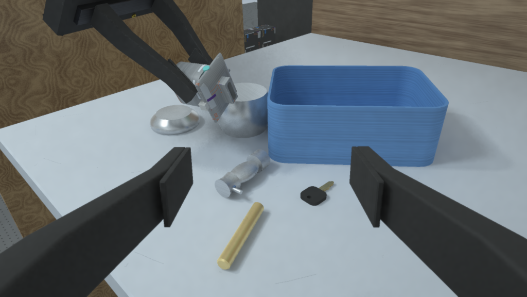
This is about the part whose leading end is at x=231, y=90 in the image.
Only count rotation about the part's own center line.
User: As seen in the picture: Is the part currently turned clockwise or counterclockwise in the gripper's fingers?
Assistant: Counterclockwise

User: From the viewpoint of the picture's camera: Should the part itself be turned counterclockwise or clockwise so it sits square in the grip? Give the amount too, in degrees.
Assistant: 24 deg clockwise
